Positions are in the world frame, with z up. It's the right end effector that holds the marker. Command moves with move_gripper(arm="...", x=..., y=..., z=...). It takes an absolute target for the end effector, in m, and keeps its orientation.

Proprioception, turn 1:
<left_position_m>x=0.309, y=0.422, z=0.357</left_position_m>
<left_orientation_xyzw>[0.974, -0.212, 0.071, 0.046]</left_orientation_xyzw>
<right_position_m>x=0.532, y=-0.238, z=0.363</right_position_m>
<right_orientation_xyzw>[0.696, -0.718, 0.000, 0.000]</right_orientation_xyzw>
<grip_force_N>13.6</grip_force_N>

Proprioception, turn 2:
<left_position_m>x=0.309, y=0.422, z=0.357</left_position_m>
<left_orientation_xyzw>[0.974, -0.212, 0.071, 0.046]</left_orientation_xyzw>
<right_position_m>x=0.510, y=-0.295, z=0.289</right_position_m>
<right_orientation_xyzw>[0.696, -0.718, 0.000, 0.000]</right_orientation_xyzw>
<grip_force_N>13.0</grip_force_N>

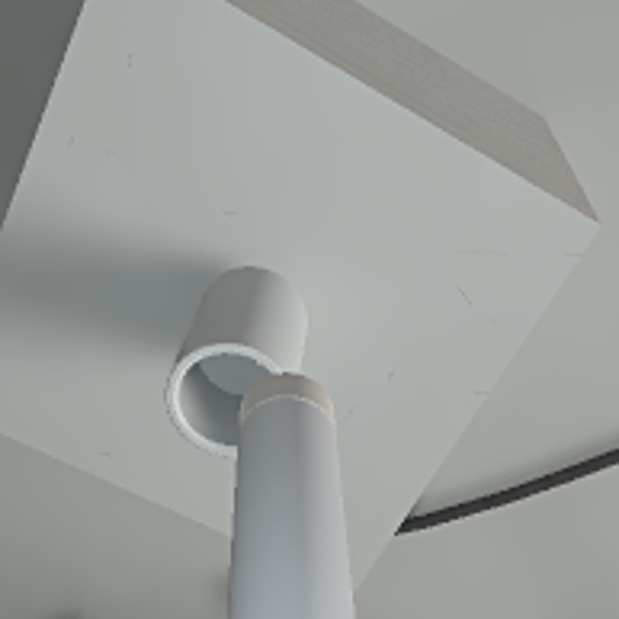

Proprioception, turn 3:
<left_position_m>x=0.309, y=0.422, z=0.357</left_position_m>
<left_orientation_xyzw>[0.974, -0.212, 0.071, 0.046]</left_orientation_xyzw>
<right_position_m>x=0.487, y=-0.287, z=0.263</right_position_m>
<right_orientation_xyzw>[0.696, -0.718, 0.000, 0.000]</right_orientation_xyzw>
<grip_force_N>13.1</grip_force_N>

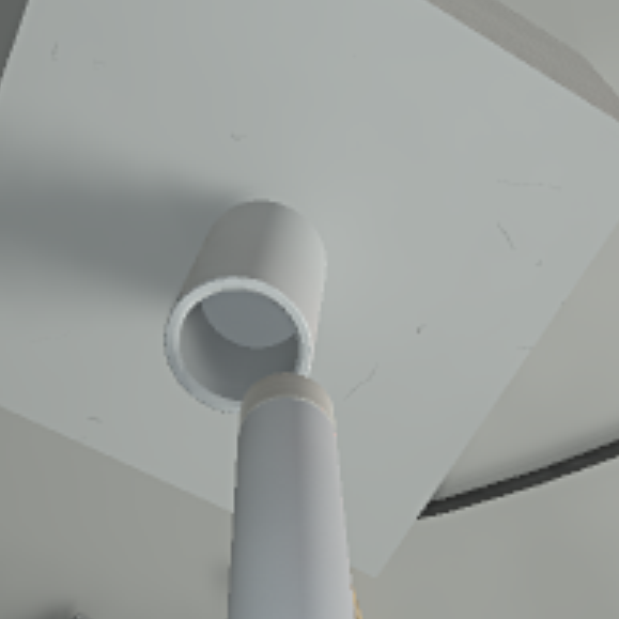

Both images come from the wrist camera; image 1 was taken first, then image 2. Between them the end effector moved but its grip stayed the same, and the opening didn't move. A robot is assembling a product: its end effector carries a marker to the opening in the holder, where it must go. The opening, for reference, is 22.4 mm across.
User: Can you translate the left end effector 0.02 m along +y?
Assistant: move_gripper(arm="left", x=0.309, y=0.442, z=0.357)
